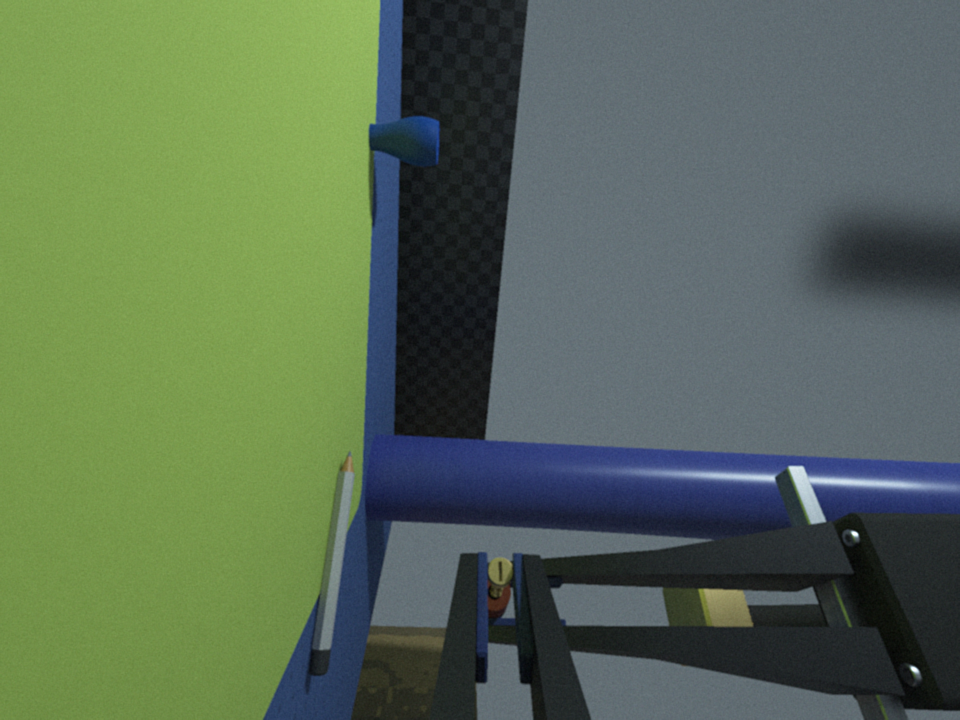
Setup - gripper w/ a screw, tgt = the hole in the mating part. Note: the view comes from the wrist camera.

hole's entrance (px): (494, 592)
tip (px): (496, 591)
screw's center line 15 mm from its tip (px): (498, 579)
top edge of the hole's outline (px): (494, 584)
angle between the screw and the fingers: 52 degrees
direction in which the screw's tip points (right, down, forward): [-0.01, 0.59, 0.81]
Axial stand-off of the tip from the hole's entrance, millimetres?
Unclear from nearly end-on: about 10 to 25 mm. A look from the side would help.
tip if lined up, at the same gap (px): (496, 583)
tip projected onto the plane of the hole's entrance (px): (494, 599)
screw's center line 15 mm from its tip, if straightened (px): (498, 579)
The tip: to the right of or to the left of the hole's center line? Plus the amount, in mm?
0 mm
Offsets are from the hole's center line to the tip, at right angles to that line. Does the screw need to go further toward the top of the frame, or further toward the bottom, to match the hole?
Further toward the top
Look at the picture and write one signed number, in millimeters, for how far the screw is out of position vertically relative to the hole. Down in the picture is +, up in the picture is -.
+2 mm
